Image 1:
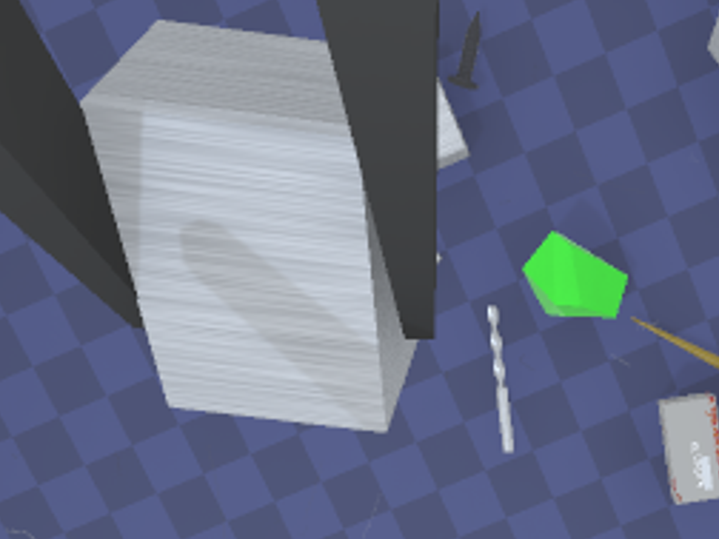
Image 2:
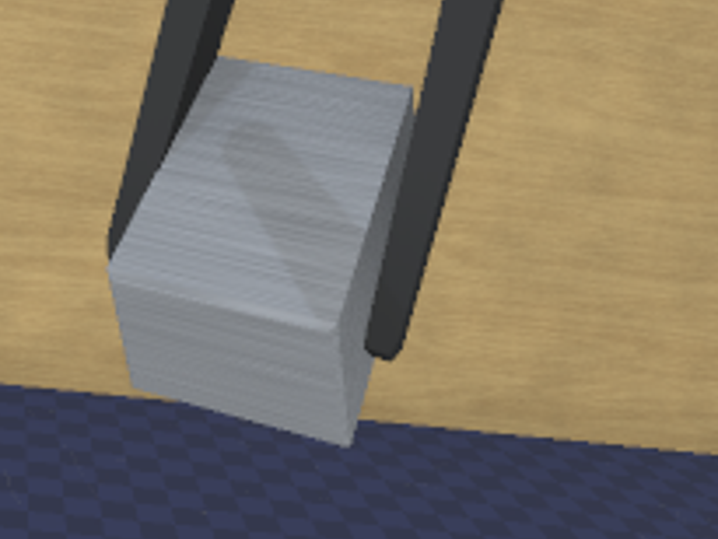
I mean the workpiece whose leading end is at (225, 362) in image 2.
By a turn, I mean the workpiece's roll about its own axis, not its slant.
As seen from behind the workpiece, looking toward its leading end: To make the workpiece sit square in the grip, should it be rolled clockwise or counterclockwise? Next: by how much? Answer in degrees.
8° counterclockwise
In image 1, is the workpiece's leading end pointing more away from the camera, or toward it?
away
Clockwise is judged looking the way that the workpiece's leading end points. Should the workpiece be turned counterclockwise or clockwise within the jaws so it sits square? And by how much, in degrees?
8° counterclockwise
